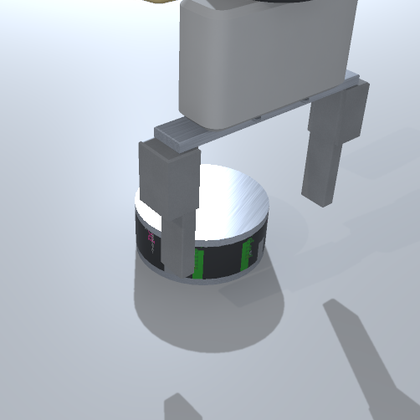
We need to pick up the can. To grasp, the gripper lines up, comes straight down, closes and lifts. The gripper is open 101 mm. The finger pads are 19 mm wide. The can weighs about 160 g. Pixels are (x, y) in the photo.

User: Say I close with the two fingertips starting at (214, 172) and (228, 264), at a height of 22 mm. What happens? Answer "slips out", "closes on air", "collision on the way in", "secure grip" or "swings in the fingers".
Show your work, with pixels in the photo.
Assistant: Way in: clear.
The fingers overlap it by 13 mm from their tips.
Width at the pads: 83 mm
Once gripped, the pads press on it about 5° from head-on.
Weight: about 160 g
Center of mass: (201, 221), 13 mm horizontally from the middle of where it's gripped
The pads can hold that.
Answer: secure grip
